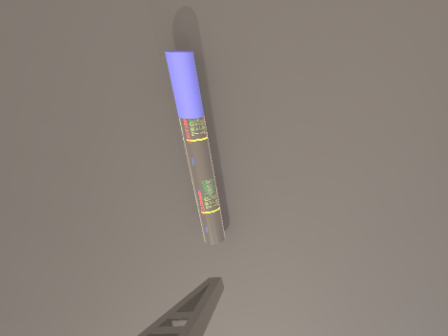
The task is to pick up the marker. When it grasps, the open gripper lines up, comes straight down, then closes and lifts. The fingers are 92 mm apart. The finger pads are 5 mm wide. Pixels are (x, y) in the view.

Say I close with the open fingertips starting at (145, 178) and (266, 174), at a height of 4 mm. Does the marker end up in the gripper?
Yes.
